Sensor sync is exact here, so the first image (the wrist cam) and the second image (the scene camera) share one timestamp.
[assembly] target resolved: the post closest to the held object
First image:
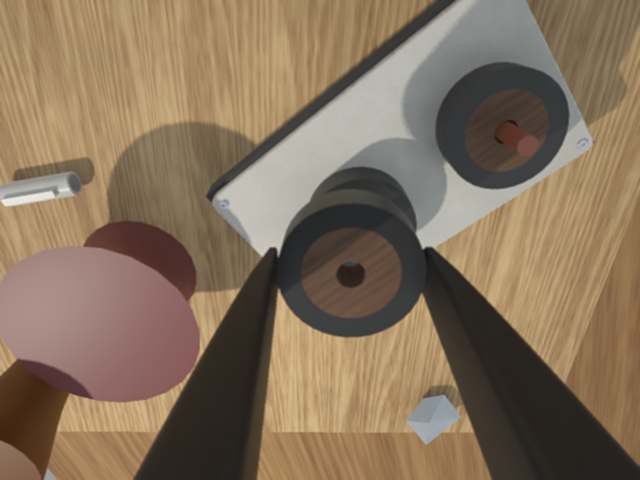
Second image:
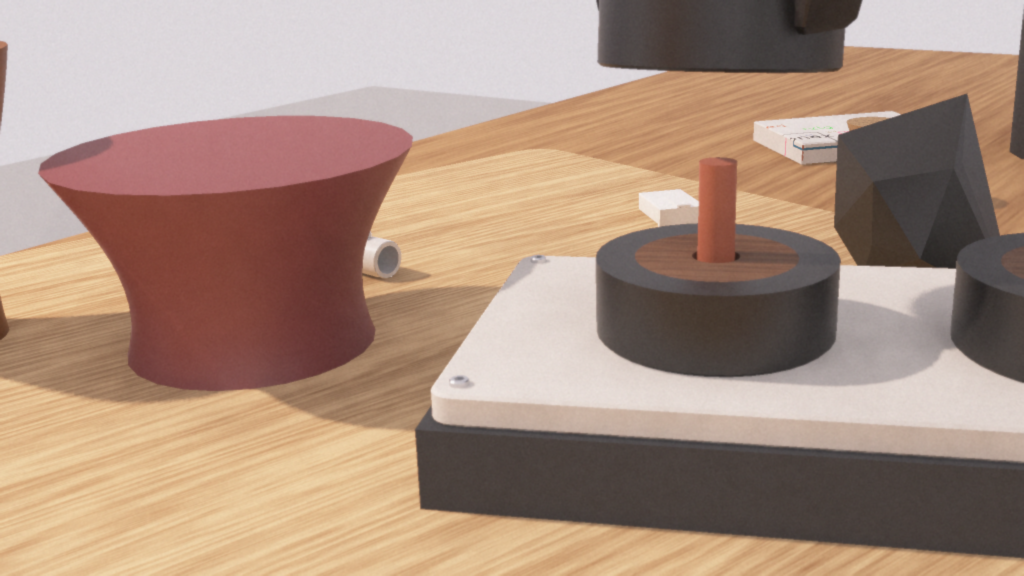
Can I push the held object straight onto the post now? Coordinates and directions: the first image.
Not yet. Swing the held object's rear end 6 deg away from the camera, pivoting on its leading end. Move the held object 6.8 mm right and 11.1 mm away from the camera. Then guide it straight on.

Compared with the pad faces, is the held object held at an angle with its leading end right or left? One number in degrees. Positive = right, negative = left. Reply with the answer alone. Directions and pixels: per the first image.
3
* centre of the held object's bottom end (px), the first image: (349, 254)
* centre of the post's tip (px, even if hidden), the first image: (366, 253)
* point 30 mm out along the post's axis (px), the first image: (375, 293)
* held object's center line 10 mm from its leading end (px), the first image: (350, 265)
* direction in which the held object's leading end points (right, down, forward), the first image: [0.03, -0.38, 0.92]
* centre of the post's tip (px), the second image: (718, 161)
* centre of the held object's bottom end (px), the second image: (717, 67)
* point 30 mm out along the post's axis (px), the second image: (721, 13)
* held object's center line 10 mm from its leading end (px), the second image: (720, 19)
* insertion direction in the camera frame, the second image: [0.04, 0.95, 0.32]
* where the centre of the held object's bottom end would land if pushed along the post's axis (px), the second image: (716, 147)
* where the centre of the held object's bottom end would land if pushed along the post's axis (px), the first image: (346, 233)

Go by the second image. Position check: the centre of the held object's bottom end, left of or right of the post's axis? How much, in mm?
0.5 mm left
